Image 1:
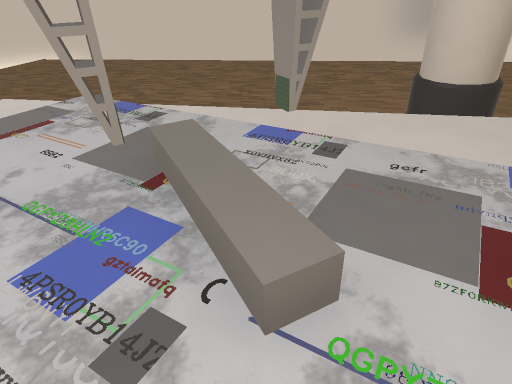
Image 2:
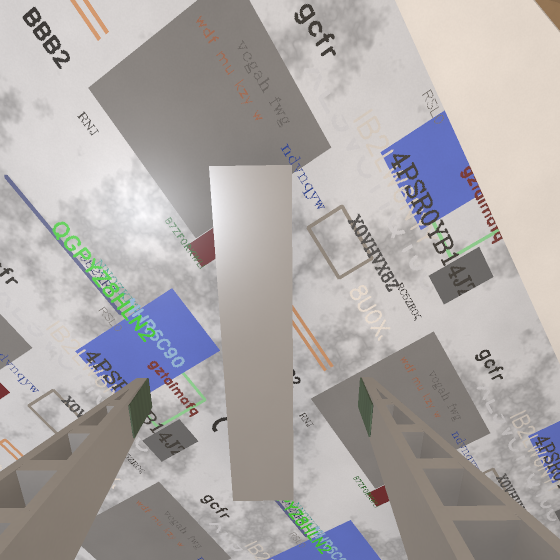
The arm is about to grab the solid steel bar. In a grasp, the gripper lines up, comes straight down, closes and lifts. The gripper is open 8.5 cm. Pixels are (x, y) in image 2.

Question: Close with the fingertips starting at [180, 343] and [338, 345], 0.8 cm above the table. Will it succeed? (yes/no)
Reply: yes
